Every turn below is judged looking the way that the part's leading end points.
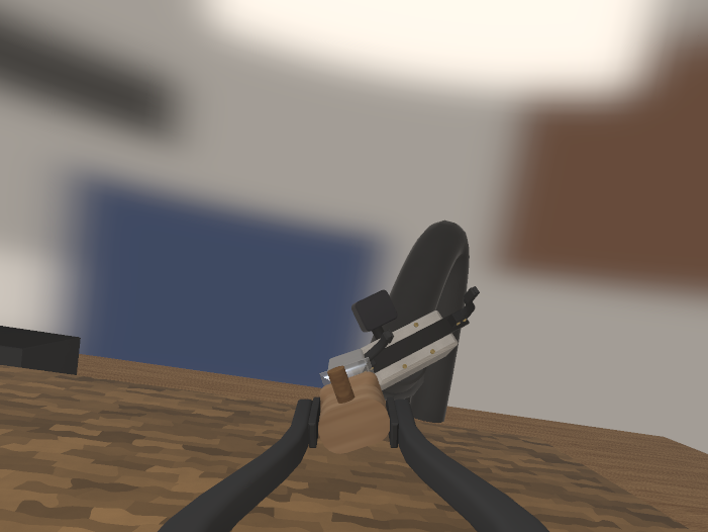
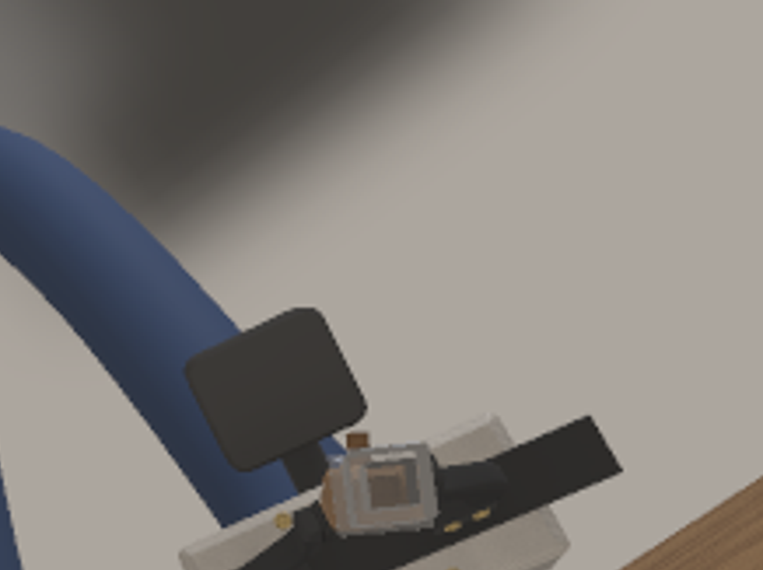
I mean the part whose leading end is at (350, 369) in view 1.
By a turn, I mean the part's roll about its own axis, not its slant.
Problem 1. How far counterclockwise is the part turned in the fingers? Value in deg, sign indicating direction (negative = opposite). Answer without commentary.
18.8
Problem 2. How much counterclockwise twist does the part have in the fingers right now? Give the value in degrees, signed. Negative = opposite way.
18.8
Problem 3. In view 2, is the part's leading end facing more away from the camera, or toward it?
Toward
